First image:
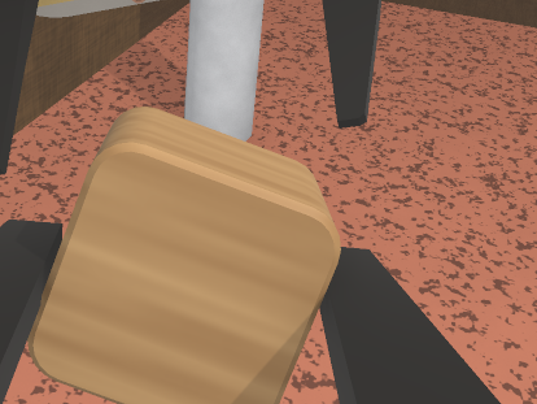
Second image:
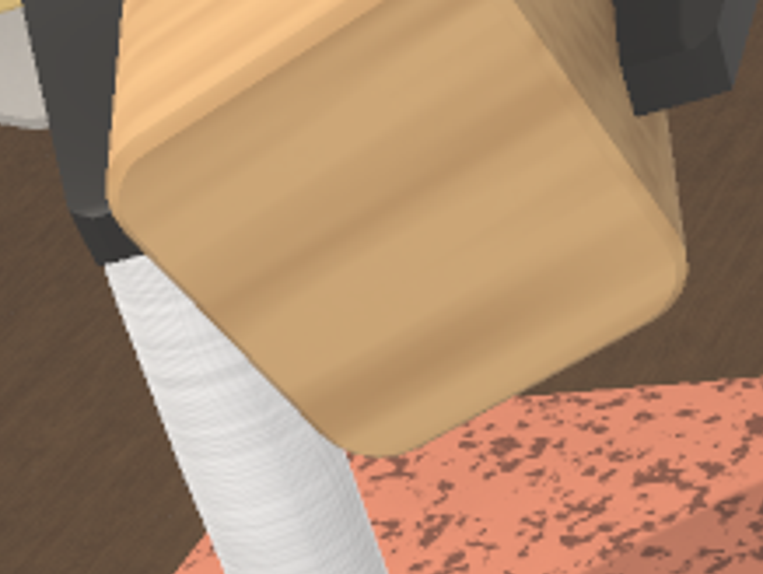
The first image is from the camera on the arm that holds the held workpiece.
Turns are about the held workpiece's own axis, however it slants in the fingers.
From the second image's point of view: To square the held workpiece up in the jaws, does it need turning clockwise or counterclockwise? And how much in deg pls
Clockwise, 16°

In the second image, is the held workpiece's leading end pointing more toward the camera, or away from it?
Toward

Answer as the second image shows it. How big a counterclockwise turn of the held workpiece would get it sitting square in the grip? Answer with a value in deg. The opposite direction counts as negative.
-16
